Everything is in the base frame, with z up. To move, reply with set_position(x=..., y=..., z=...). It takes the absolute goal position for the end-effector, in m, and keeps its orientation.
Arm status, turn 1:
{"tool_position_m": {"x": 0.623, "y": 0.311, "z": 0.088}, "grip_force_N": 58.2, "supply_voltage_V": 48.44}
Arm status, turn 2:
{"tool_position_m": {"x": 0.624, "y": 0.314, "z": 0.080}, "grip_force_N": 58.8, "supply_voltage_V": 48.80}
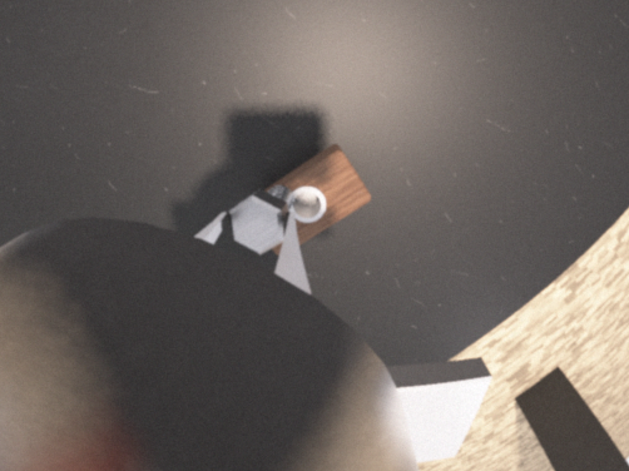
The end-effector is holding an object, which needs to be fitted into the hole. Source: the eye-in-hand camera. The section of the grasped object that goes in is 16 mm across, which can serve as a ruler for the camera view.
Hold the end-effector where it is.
set_position(x=0.624, y=0.314, z=0.080)
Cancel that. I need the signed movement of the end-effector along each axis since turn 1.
{"x": 0.001, "y": 0.003, "z": -0.008}
